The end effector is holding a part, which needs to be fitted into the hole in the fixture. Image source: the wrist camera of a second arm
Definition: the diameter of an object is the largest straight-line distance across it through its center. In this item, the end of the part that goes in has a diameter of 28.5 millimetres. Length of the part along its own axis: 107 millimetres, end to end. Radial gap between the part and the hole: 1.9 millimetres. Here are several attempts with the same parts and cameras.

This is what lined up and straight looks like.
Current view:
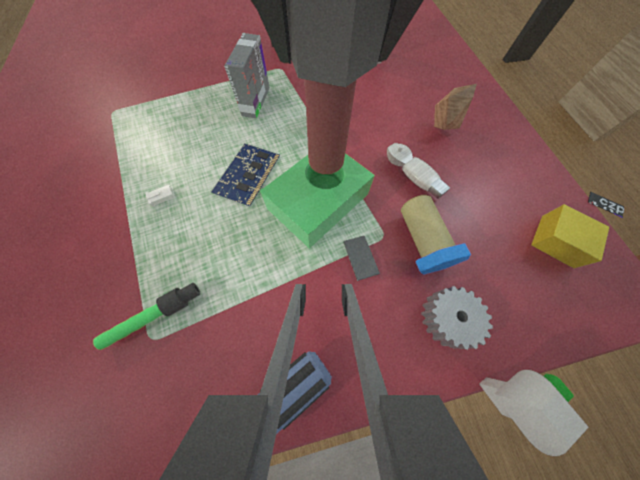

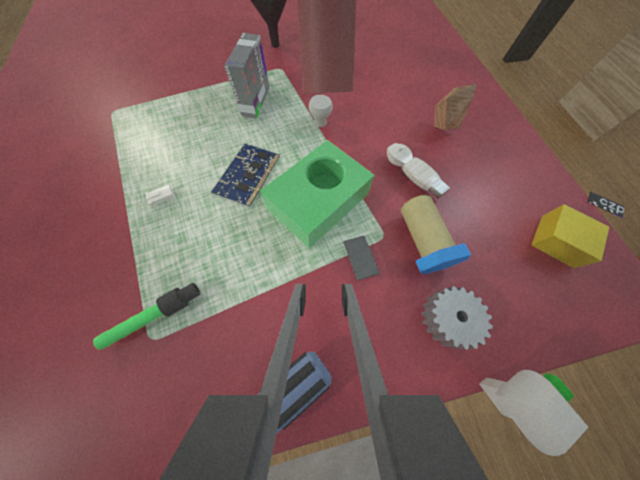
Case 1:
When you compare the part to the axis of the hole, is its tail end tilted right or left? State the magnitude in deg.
4.4° left
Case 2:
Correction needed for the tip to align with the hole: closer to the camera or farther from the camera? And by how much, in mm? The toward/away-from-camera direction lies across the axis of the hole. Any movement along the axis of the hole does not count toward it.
3 mm farther
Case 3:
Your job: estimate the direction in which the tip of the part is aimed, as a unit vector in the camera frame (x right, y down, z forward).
[0.03, 0.84, 0.54]

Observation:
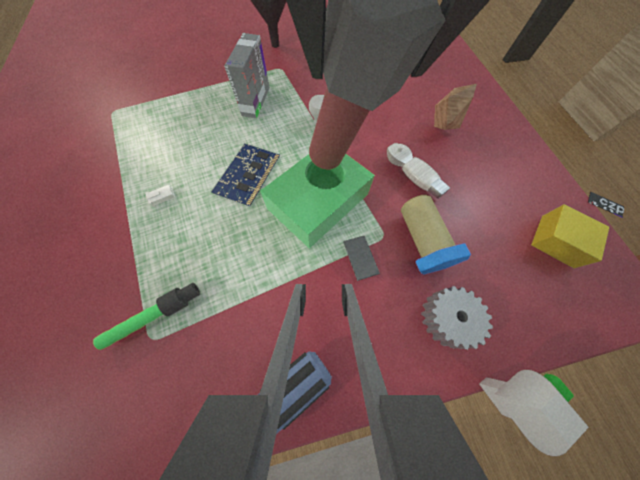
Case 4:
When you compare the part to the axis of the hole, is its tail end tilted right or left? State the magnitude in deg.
12.1° right
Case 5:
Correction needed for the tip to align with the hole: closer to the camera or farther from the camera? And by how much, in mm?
8 mm closer
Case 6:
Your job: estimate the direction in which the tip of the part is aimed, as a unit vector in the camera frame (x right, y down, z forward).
[-0.23, 0.22, 0.95]

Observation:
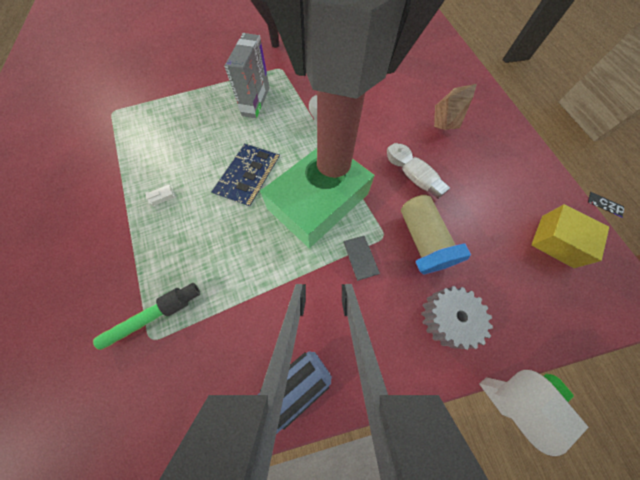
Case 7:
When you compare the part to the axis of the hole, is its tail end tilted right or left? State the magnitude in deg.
0.0°
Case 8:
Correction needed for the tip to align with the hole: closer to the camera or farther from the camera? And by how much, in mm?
4 mm closer
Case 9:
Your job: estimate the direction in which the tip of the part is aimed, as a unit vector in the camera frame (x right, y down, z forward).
[-0.03, 0.39, 0.92]

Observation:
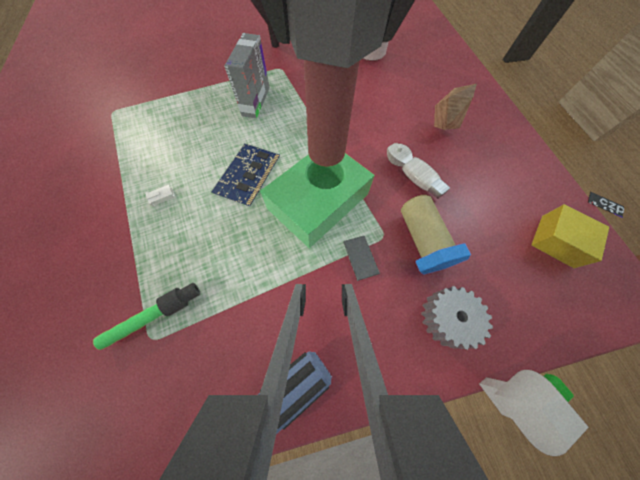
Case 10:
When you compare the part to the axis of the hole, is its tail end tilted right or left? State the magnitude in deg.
0.1° right
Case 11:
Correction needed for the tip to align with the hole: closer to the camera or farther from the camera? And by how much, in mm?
1 mm closer
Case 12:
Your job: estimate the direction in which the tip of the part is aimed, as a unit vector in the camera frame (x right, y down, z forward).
[-0.03, 0.39, 0.92]

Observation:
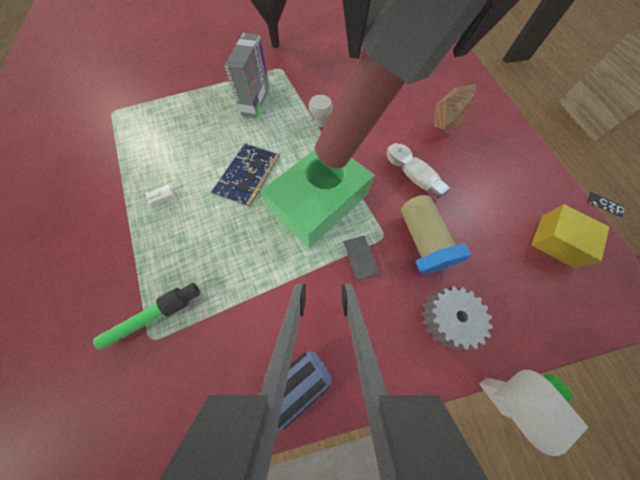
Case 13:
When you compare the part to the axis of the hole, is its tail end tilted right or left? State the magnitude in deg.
21.6° right
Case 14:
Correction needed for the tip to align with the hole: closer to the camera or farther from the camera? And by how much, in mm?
1 mm closer
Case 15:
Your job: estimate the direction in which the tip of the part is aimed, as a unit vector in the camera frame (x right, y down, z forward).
[-0.40, 0.40, 0.82]

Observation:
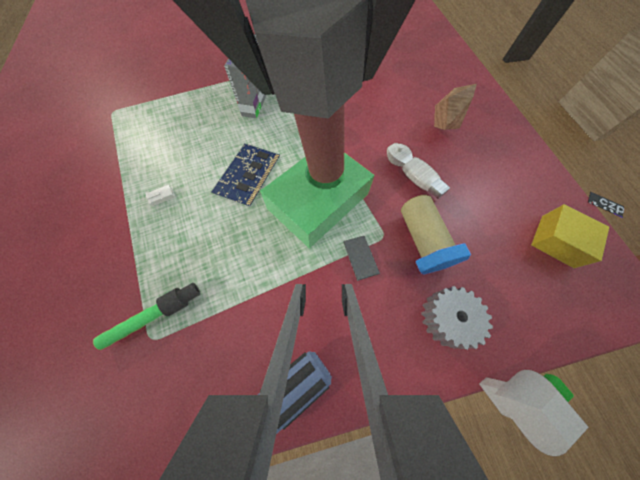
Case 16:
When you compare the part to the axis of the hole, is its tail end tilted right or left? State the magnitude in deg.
6.3° left
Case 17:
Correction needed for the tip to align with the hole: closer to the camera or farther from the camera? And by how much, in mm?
6 mm farther
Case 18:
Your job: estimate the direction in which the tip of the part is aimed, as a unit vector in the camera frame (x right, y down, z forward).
[0.09, 0.27, 0.96]

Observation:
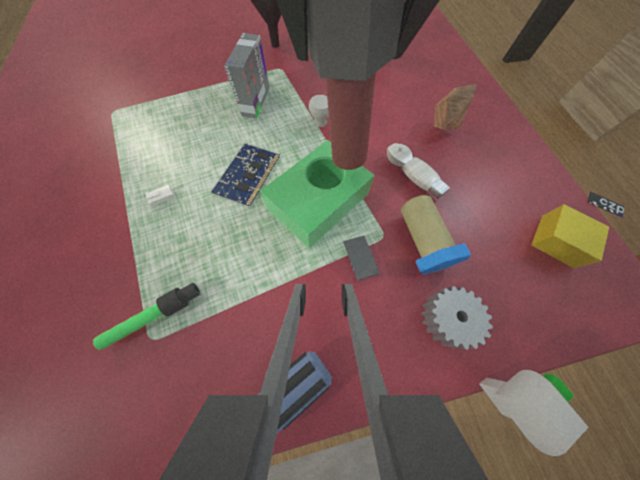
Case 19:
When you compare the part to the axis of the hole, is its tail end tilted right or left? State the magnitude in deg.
7.0° left
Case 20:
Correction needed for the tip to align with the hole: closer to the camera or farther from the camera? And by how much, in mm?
8 mm closer
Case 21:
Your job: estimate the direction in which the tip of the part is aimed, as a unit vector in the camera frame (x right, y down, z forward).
[0.09, 0.41, 0.91]
